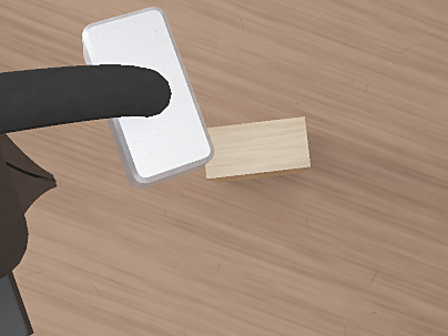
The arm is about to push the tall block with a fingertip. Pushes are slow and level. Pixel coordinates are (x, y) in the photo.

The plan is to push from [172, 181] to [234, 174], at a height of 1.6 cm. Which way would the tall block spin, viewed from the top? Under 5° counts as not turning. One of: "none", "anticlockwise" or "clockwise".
anticlockwise
